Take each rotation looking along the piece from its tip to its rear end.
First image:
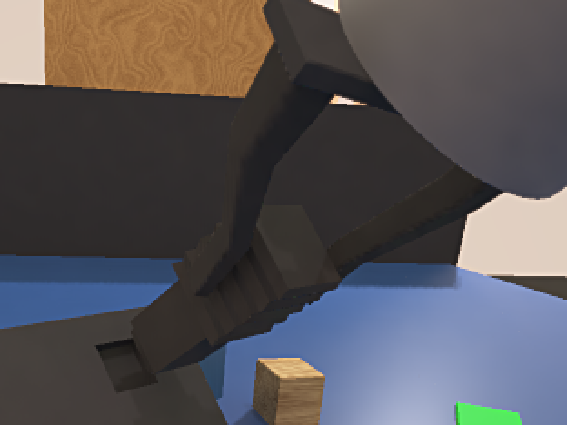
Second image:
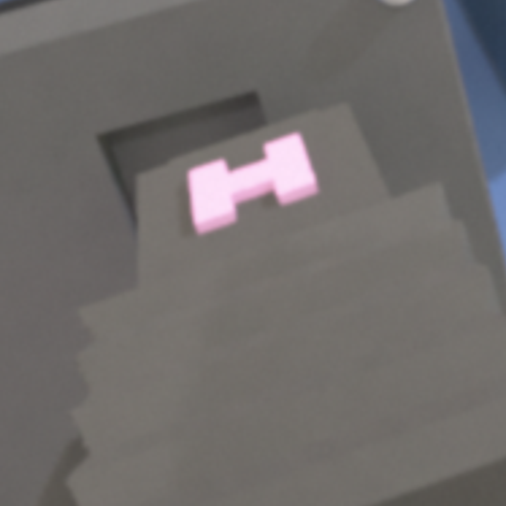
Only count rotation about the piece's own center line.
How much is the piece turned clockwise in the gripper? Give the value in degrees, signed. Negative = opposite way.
17
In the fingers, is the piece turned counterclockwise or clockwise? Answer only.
Clockwise
